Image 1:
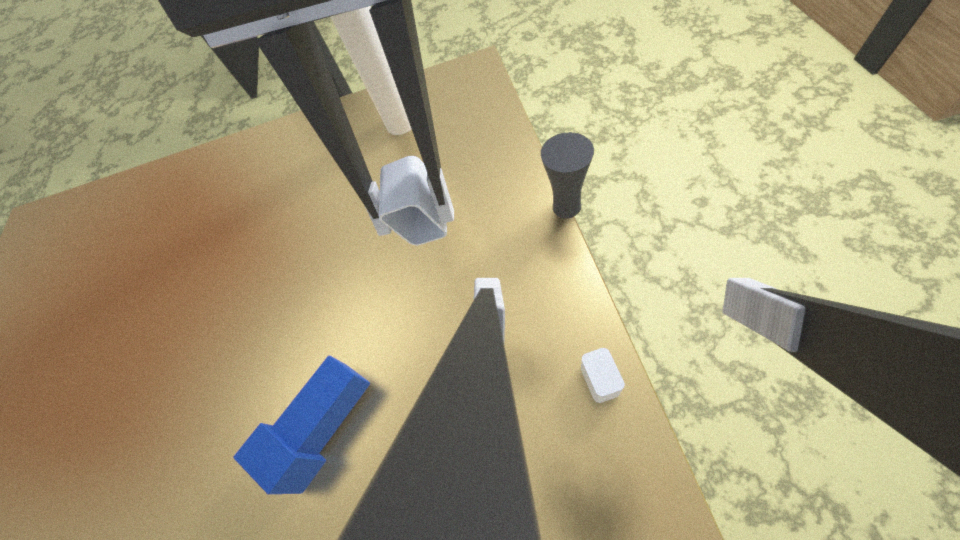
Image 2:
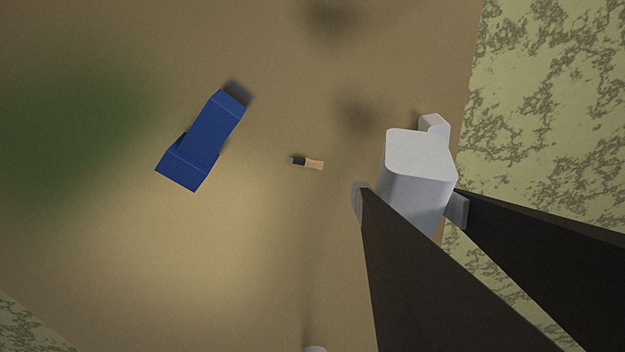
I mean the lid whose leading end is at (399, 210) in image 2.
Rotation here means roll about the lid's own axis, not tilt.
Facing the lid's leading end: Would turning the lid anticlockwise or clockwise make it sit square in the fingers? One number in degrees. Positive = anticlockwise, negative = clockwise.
-13.6

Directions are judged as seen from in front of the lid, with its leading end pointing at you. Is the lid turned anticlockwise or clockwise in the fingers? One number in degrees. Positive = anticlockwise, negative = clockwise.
+13.6

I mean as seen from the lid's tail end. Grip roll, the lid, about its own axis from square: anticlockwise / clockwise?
clockwise

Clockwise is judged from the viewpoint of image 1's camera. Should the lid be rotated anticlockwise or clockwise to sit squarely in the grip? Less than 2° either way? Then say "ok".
clockwise

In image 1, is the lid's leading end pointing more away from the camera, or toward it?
toward
